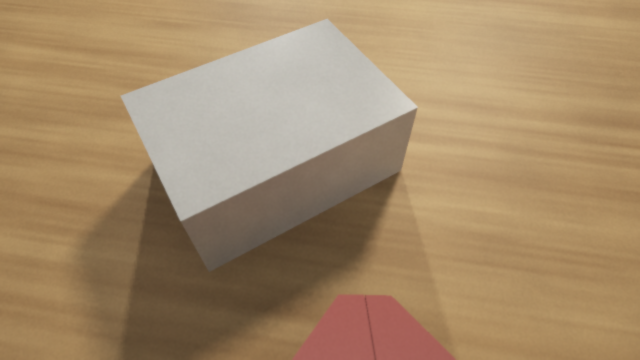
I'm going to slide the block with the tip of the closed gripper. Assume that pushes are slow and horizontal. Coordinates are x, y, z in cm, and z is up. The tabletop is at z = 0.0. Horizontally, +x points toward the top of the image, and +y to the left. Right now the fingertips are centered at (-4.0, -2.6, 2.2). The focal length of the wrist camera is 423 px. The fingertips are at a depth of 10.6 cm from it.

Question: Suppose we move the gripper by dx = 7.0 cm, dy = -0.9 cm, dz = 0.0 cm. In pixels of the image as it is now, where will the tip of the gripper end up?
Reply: (376, 101)

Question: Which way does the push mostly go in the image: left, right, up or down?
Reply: up

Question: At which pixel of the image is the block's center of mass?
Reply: (272, 136)

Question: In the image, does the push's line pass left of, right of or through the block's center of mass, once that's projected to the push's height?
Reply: Right of it

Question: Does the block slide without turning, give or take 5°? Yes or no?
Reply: No
